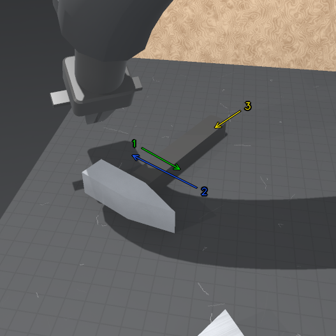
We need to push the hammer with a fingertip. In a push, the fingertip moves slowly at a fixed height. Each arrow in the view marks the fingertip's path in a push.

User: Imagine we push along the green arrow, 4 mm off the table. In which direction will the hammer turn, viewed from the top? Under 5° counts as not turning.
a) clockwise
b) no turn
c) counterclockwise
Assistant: a
